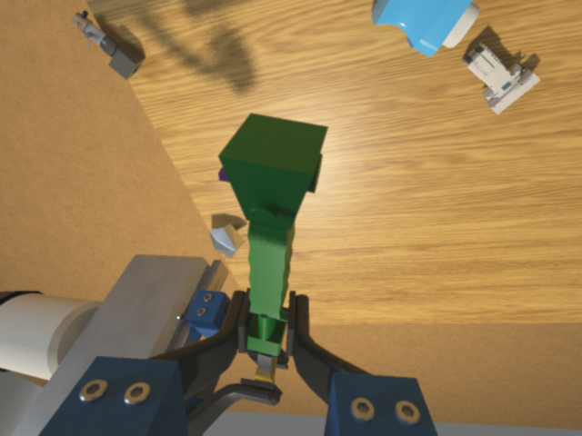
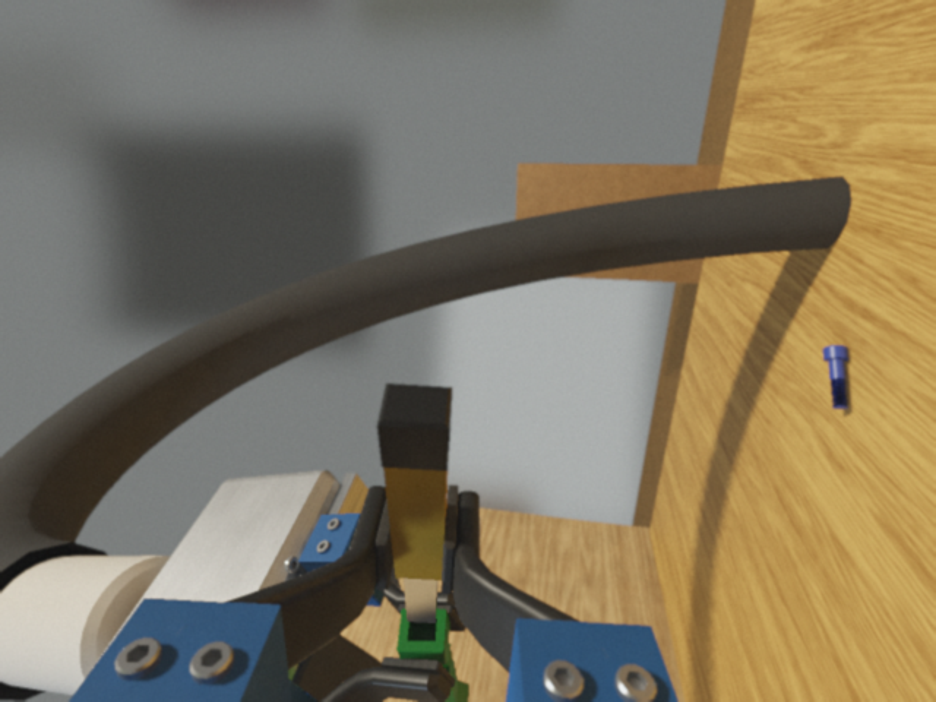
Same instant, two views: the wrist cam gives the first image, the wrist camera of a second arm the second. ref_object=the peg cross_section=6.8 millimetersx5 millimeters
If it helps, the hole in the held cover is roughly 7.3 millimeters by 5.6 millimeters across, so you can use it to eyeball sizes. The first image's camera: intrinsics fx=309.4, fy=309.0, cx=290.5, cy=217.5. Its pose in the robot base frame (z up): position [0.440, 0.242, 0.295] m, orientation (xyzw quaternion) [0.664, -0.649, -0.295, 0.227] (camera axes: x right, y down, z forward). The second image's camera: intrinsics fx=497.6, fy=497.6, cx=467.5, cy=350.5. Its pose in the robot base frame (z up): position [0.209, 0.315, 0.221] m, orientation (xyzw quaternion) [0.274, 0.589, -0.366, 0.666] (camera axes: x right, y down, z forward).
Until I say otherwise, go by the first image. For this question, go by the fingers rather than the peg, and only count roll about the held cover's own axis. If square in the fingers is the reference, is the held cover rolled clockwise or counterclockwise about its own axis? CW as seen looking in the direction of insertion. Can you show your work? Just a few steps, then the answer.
Across its leading end, its midline runs from [252, 330] to [283, 338]
Square in the fingers, that would run from [252, 333] to [283, 336]
So it's rolled about 10° clockwise
Answer: Clockwise
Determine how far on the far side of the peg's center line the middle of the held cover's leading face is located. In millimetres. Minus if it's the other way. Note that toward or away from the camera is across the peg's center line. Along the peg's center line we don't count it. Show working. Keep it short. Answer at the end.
The first image: leading end at [268, 334], peg at [267, 346]
The second image: leading end at [422, 629], peg at [422, 611]
Let g be the gap along the axis, d the offset away from the first image's camera, and s the offset to the right in the first image
s ≈ 0.0 mm
In the first image it looks 3.6 mm out along the axis: 0.3 g + 0.95 d = 3.6
In the second image it looks -0.2 mm across the axis (right is positive): 0.94 d + 0.35 s = -0.2
Solving: g = 12.7 mm, d = -0.2 mm
Answer: -0.2
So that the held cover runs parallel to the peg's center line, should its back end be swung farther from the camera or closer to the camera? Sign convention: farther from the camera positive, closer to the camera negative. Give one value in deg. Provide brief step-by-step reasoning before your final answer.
Leading end at [268, 334]
50 mm back along its center line: [273, 229]
If it were straight, that would be at [272, 249]
The difference has a component of 20.8 px farther from the camera
At about 3.79 px/mm, that's 20.8 / 3.79 = 5.5 mm
Its back end leans asin(5.5 / 50) = 6° that way, so its leading end points closer to the camera
Answer: -6
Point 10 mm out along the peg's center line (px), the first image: [267, 336]
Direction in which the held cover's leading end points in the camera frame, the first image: [-0.08, 0.72, 0.69]
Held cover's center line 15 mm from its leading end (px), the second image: [428, 650]
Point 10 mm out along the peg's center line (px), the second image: [422, 626]
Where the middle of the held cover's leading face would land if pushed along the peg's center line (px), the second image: [421, 610]
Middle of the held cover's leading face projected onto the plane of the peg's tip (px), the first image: [267, 347]
